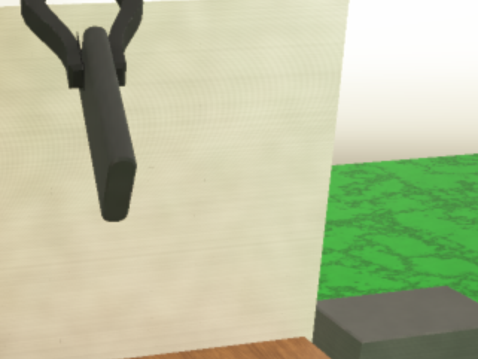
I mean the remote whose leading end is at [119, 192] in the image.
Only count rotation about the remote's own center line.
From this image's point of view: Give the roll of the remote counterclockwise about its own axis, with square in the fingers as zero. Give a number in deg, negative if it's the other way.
-5
